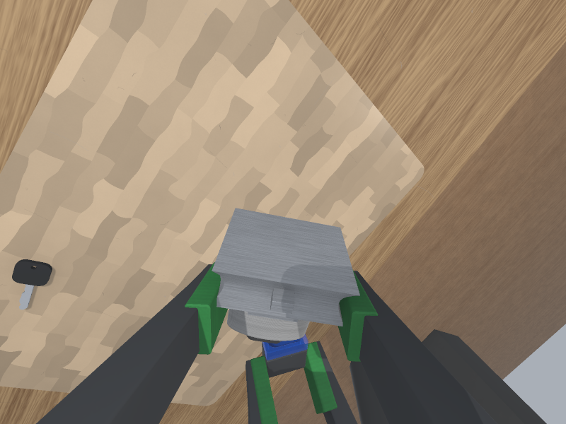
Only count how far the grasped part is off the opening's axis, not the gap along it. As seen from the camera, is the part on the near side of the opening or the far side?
near
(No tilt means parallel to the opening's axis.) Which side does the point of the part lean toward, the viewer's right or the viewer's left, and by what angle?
The viewer's left, 9°
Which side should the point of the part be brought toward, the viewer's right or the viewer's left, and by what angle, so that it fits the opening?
The viewer's right, 9°
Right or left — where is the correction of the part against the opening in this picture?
Right
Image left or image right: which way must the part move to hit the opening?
Image right
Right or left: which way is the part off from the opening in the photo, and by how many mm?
Left, 11.7 mm
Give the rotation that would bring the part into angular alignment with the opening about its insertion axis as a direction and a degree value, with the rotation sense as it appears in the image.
anticlockwise 19 deg
